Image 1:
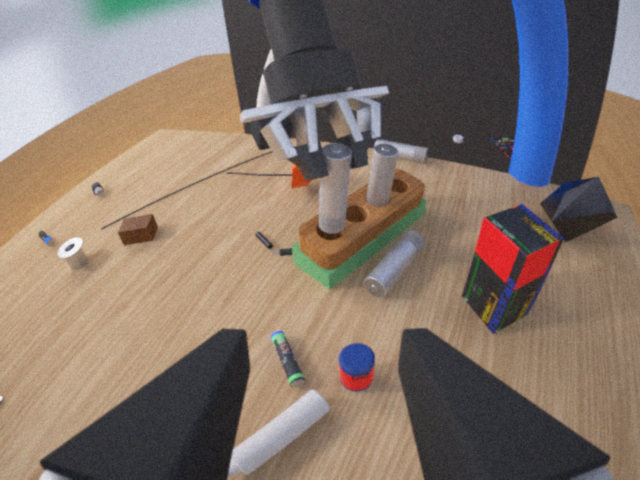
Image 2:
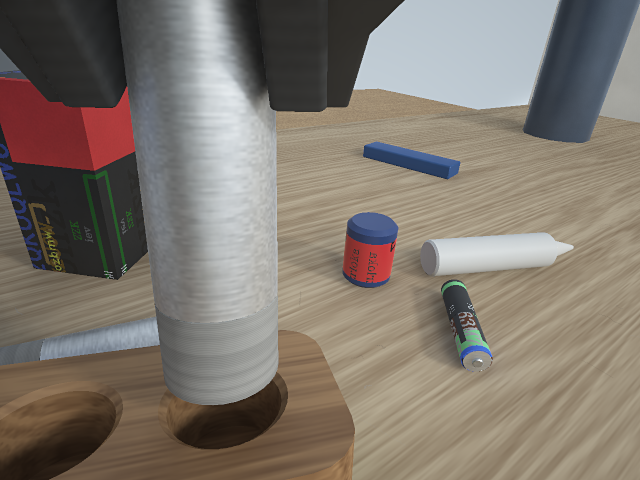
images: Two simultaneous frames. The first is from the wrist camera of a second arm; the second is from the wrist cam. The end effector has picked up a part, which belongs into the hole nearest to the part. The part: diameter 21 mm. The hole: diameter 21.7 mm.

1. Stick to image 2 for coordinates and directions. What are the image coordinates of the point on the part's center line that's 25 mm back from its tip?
(215, 243)
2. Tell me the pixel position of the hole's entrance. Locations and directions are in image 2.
(225, 397)
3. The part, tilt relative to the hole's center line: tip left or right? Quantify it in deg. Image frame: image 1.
1 degree right
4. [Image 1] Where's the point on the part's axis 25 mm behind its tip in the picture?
(333, 201)
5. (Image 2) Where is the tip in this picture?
(223, 366)
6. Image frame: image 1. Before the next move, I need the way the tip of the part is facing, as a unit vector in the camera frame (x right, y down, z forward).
[-0.02, 0.68, 0.73]
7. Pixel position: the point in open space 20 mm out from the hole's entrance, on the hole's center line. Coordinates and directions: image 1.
(331, 211)
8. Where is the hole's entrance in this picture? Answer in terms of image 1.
(330, 229)
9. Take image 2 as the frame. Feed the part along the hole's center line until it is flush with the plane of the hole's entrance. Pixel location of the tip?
(225, 394)
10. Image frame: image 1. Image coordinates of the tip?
(331, 224)
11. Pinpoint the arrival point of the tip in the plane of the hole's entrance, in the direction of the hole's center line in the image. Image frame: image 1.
(331, 230)
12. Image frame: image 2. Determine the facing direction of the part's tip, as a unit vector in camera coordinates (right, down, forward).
[-0.03, 0.94, 0.33]
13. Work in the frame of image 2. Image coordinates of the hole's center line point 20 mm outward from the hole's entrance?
(218, 306)
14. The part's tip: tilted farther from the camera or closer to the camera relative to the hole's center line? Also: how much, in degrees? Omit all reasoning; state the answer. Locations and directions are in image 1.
0 degrees
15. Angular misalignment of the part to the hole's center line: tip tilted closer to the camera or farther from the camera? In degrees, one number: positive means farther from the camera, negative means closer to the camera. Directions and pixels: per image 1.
0
